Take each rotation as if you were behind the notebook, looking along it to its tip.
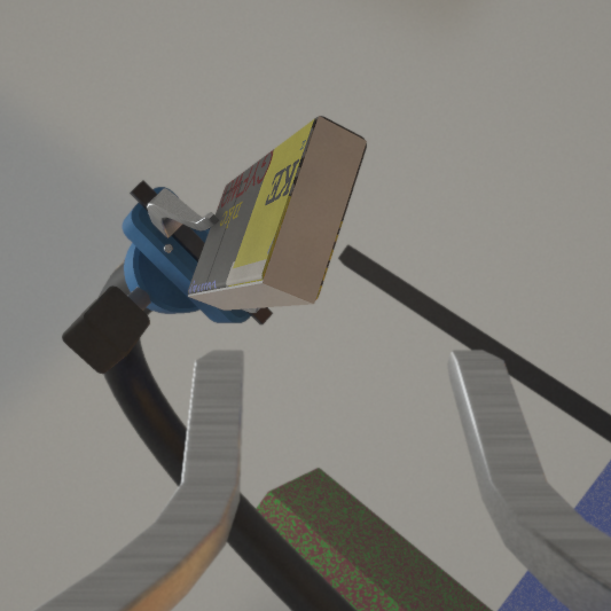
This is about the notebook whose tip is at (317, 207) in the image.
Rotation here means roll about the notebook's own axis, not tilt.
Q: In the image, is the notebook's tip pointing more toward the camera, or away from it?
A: Toward
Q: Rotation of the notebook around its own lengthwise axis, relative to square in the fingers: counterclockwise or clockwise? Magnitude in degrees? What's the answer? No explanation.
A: 24° clockwise
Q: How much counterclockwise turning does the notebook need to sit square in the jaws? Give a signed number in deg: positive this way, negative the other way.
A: 24
